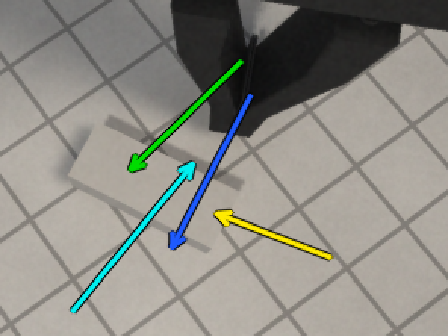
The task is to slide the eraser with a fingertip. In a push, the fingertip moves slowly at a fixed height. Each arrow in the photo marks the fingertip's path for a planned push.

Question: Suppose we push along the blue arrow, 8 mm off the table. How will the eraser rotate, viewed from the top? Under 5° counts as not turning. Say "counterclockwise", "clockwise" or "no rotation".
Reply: clockwise
